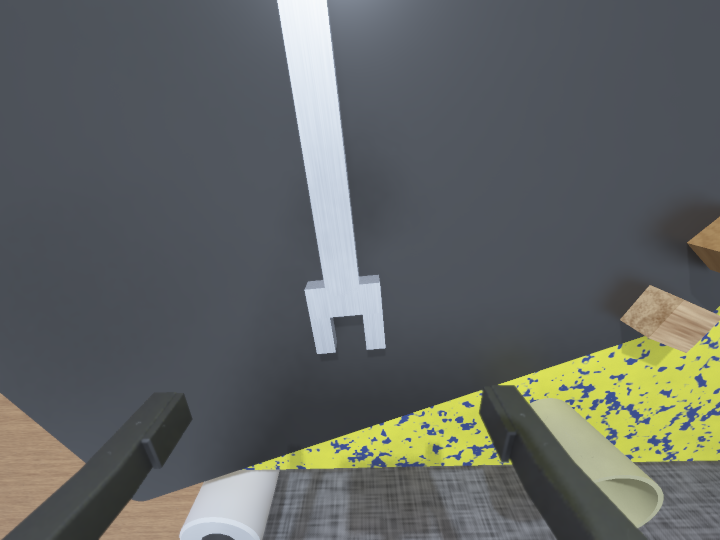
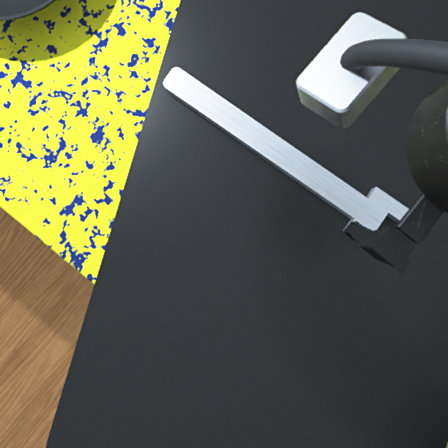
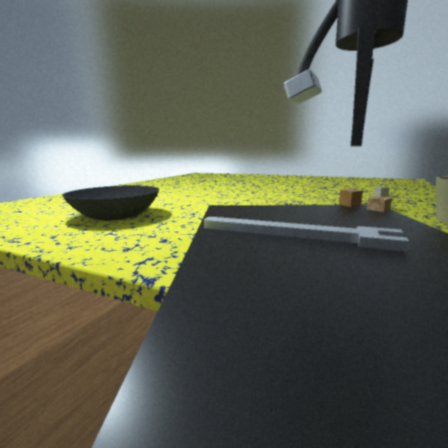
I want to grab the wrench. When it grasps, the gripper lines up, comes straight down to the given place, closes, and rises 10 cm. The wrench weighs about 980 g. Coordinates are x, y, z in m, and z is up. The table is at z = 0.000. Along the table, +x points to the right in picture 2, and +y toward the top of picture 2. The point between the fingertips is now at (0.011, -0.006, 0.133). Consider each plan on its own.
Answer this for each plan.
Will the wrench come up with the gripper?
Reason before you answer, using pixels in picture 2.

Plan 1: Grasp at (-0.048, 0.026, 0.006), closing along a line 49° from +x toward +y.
Open fingertips: (265, 200) and (323, 133)
Their height above the table: 0.006 m
Way in: clear.
The fingers overlap it by 0.009 m from their tips.
Width at the pads: 0.025 m
Once gripped, the pads press on it about 5° from head-on.
Weight: about 980 g
Center of mass: (297, 166), 0.002 m horizontally from the middle of where it's gripped
The pads can hold that.
Answer: Yes

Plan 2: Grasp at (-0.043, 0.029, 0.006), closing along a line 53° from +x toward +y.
Open fingertips: (272, 199) and (325, 128)
Their height above the table: 0.006 m
Way in: clear.
The fingers overlap it by 0.008 m from their tips.
Width at the pads: 0.024 m
Once gripped, the pads press on it head-on.
Weight: about 980 g
Center of mass: (297, 166), 0.001 m horizontally from the middle of where it's gripped
The pads can hold that.
Answer: Yes

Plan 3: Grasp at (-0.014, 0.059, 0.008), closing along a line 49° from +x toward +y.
Open fingertips: (298, 168) and (355, 101)
Their height above the table: 0.008 m
Way in: a finger hits the wrench at (294, 165).
Answer: No

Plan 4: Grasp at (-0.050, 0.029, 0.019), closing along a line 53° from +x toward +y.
Open fingertips: (266, 197) and (321, 125)
Their height above the table: 0.019 m
Way in: clear.
Between the pads: nothing. They close 0.004 m short of it.
Answer: No
